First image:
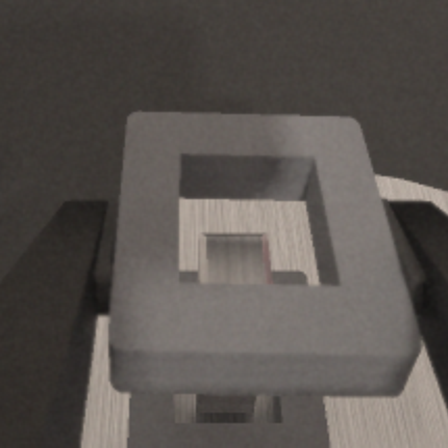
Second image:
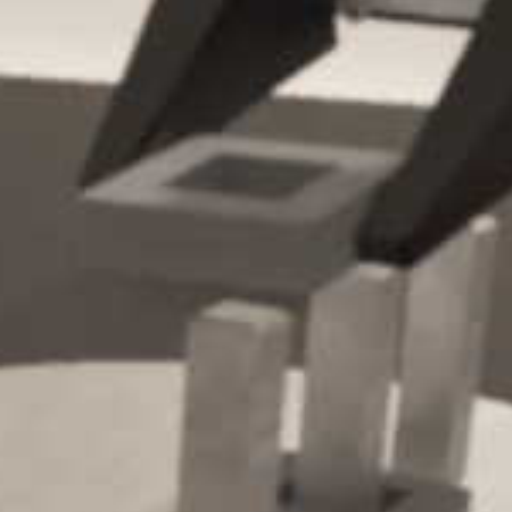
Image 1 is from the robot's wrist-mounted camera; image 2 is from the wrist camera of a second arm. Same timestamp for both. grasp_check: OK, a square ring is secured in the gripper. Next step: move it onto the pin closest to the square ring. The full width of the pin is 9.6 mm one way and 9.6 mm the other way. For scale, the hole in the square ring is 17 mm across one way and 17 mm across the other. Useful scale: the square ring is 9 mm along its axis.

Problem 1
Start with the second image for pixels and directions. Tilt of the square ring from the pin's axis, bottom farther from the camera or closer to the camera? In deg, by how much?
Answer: 5 degrees farther

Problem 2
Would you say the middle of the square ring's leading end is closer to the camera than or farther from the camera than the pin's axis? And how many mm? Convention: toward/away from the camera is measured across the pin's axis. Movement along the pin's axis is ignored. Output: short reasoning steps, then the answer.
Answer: The second image: bottom at [250, 246], pin at [240, 311]
The first image: bottom at [246, 258], pin at [235, 263]
Let g be the gap along the axis, d the offset away from the second image's camera, and s the offset to the right in the second image
s ≈ 0.6 mm
In the second image it looks 8.1 mm out along the axis: 0.97 g + 0.24 d = 8.1
In the first image it looks 0.7 mm out along the axis: 0.44 g - 0.74 d - 0.51 s = 0.7
Solving: g = 7.6 mm, d = 3.1 mm
Answer: 3.1 mm farther

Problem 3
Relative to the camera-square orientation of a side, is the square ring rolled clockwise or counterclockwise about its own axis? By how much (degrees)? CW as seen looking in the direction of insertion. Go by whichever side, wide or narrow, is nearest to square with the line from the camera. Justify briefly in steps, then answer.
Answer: Across its bottom, its midline runs from [141, 232] to [366, 260]
Square to the camera, that would run from [125, 249] to [377, 242]
So it's rolled about 27° clockwise
Answer: 27 degrees clockwise

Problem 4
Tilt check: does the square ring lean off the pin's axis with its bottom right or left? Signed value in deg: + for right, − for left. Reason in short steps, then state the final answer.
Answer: Bottom at [250, 246]
10 mm back along its center line: [250, 166]
If it were straight, that would be at [257, 164]
The difference has a component of 7.0 px left
At about 8.26 px/mm, that's 7.0 / 8.26 = 0.8 mm
Its upper end leans asin(0.8 / 10) = 5° that way, so its bottom points right
Answer: 5

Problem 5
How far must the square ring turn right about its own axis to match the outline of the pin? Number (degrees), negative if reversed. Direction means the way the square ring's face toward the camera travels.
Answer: 0
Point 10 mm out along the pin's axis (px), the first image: [239, 225]
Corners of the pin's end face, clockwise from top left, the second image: [199, 312], [227, 300], [282, 310], [254, 322]
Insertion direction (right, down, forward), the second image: [-0.04, 0.91, 0.41]
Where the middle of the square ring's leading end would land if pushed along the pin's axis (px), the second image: [246, 305]
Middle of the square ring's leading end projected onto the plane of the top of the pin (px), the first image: [243, 286]

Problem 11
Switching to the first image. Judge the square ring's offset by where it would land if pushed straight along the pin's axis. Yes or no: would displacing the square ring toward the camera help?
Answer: No

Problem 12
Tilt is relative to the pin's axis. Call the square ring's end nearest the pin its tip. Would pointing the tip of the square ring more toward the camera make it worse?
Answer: Yes
